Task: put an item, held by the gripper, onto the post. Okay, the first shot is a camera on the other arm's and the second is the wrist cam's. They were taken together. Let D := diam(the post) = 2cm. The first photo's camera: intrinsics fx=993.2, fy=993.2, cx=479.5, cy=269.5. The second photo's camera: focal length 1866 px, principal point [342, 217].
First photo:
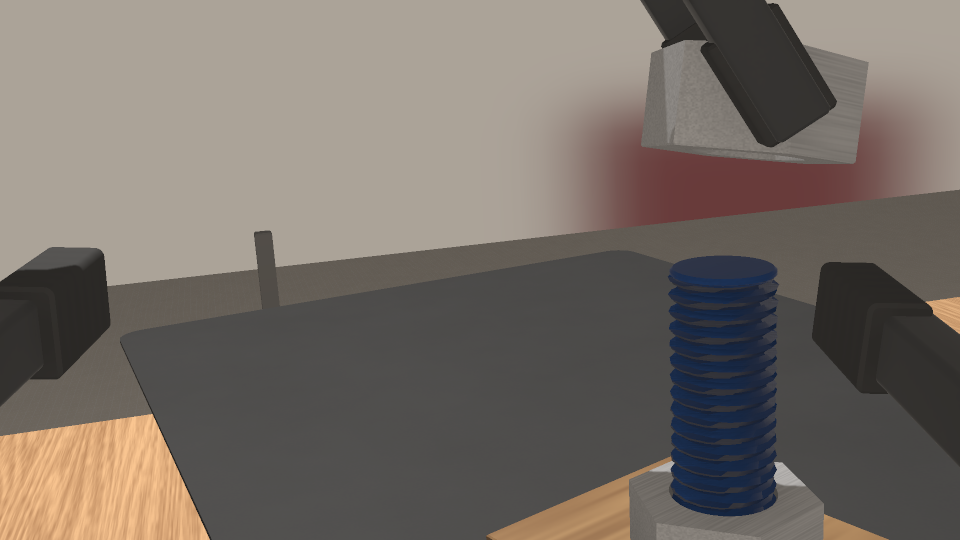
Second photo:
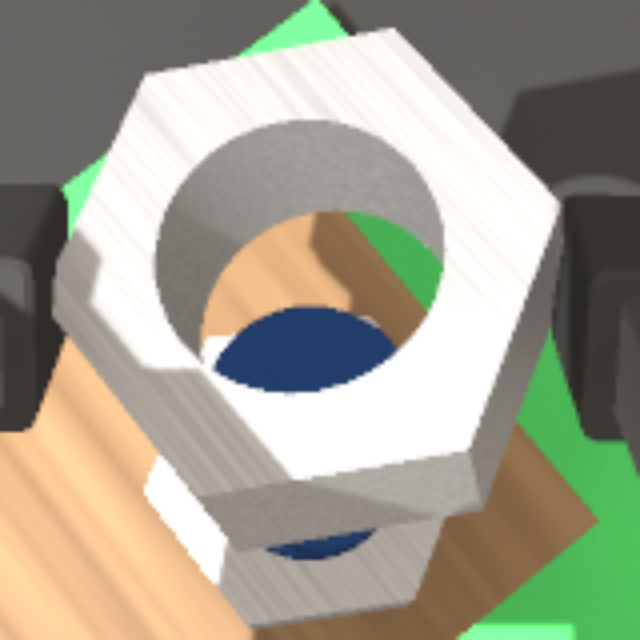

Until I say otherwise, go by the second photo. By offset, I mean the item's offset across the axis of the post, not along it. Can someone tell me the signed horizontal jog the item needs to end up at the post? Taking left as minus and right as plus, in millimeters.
-2 mm
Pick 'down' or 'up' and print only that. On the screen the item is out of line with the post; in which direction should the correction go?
down
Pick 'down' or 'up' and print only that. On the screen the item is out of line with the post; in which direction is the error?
up
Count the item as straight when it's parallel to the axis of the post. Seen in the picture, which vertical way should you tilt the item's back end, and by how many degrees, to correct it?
Down, 8.6°
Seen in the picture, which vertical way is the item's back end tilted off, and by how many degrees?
Up, 8.6°
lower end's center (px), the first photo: [743, 154]
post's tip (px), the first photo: [722, 266]
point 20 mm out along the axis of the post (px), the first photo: [722, 157]
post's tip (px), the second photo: [310, 411]
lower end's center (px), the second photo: [330, 331]
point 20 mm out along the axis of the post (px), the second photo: [311, 375]
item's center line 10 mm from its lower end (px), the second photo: [312, 287]
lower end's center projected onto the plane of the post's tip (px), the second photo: [327, 373]
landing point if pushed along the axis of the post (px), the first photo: [743, 267]
